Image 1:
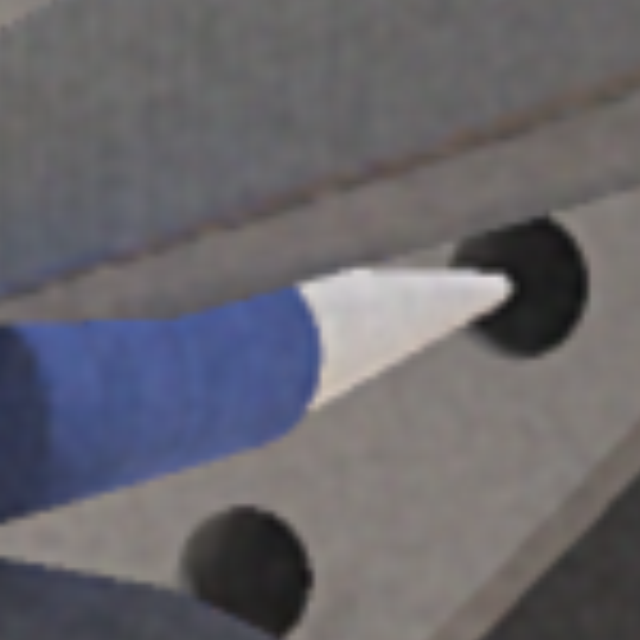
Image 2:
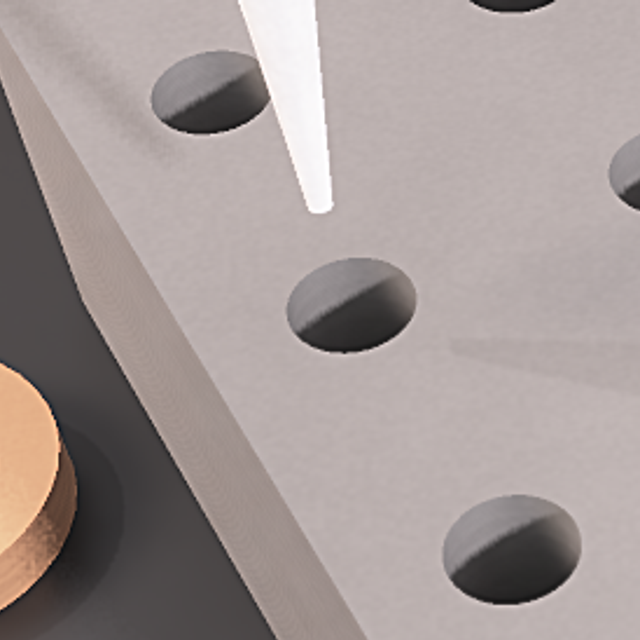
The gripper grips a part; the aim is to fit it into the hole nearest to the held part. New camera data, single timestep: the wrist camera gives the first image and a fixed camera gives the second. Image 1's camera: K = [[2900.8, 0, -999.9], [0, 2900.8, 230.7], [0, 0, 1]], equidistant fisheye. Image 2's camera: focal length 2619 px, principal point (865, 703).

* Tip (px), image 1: (496, 288)
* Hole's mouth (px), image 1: (517, 284)
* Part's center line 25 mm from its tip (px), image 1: (331, 329)
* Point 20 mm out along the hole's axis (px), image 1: (454, 290)
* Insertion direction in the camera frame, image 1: [0.66, 0.00, 0.75]
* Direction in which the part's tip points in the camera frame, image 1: [0.78, -0.07, 0.62]
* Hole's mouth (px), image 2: (351, 304)
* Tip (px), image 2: (320, 206)
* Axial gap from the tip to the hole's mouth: 11.1 mm
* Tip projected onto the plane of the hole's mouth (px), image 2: (347, 312)
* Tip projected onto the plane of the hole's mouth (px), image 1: (528, 284)
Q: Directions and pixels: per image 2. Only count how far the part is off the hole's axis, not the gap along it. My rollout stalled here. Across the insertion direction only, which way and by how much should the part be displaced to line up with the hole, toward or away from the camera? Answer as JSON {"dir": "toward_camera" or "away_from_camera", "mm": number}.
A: {"dir": "away_from_camera", "mm": 0.7}
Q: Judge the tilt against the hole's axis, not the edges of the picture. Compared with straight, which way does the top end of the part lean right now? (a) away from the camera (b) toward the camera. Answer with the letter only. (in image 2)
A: a
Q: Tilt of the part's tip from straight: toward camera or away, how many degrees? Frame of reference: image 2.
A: Toward, 11°
